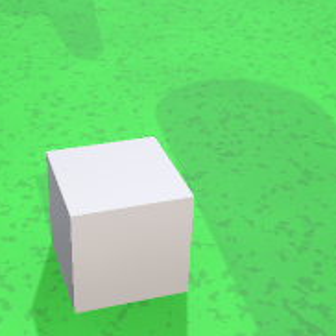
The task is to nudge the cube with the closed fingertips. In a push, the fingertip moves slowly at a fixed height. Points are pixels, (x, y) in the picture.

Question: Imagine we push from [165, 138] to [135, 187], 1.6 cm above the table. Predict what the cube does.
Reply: It slides, and turns clockwise by about 5° (seen from above).
